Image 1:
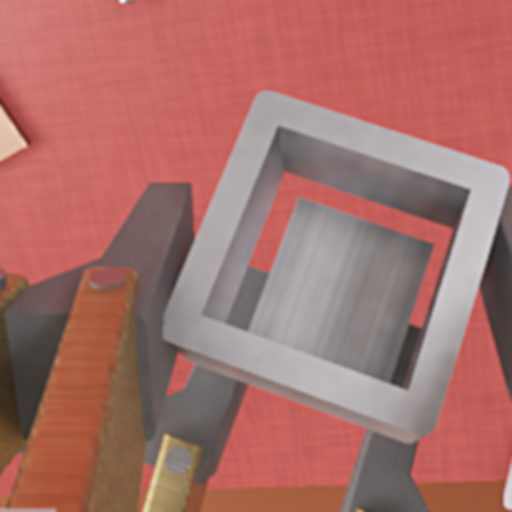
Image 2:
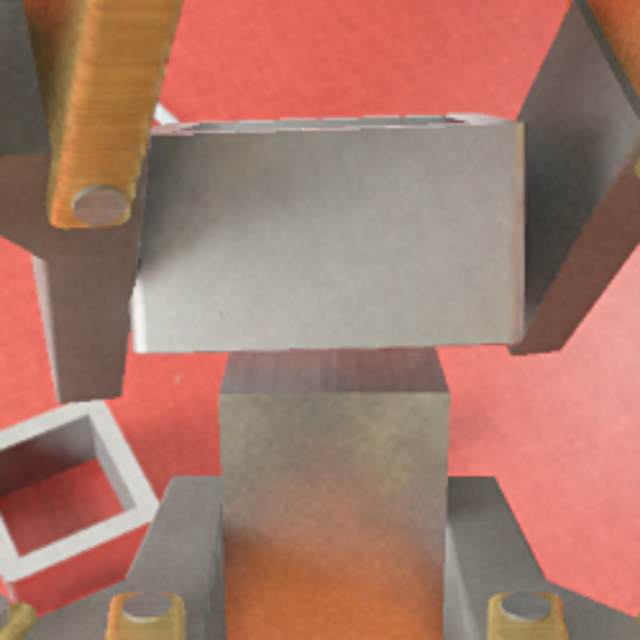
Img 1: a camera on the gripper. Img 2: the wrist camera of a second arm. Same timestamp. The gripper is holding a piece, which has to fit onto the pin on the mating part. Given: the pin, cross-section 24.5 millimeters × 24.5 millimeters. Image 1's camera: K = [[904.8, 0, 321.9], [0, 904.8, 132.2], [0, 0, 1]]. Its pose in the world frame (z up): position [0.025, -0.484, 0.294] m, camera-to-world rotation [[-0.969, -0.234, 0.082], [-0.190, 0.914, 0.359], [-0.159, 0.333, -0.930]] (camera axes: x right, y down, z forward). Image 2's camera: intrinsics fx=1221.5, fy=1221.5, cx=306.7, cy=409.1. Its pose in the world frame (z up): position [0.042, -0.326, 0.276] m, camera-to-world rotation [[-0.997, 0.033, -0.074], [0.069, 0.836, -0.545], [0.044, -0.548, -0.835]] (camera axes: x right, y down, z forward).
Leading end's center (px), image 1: [338, 283]
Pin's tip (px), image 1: [342, 288]
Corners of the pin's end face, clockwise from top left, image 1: [298, 196], [435, 243], [388, 385], [247, 333]
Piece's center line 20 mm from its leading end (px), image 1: [339, 252]
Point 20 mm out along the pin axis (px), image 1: [344, 269]
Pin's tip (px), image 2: [333, 360]
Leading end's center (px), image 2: [327, 314]
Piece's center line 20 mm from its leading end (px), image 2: [322, 134]
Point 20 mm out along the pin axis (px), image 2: [333, 185]
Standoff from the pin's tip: 5.5 mm
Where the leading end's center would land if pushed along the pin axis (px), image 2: [327, 360]
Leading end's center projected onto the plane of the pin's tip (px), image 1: [338, 287]
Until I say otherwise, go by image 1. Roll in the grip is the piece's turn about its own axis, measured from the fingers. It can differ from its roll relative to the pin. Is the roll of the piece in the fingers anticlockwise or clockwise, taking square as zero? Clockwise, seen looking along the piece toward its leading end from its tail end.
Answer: Clockwise
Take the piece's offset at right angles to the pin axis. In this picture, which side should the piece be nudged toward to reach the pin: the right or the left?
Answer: It should be nudged toward the right.
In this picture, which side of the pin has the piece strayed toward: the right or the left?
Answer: It has strayed toward the left.
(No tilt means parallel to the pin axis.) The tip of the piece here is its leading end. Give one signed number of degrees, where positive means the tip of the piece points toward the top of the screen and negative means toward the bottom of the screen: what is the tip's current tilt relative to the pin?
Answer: -4.3
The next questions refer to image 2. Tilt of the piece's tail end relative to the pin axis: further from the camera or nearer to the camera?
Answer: Further
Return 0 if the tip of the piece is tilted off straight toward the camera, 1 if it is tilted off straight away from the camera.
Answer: 0
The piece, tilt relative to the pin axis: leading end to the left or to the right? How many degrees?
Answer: Right, 1.4°
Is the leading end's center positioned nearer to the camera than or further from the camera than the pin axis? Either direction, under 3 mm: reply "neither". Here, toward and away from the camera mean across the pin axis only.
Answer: neither
